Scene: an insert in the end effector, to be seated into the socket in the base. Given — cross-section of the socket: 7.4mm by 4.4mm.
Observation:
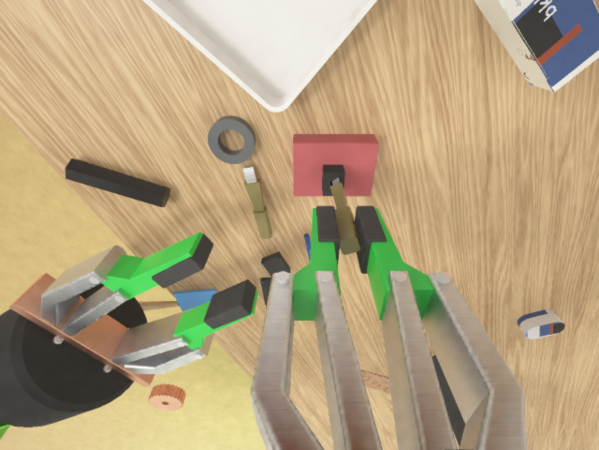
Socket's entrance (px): (333, 184)
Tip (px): (336, 183)
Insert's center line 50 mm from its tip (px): (346, 233)
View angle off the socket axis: 28°
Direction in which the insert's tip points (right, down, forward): [0.00, -0.57, 0.82]
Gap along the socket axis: 2.0 mm
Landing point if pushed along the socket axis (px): (336, 181)
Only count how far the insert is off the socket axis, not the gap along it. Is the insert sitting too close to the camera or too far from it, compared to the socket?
Too close
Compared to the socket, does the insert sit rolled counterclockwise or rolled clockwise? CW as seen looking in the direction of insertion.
Counterclockwise
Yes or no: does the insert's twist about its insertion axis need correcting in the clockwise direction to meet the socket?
Yes
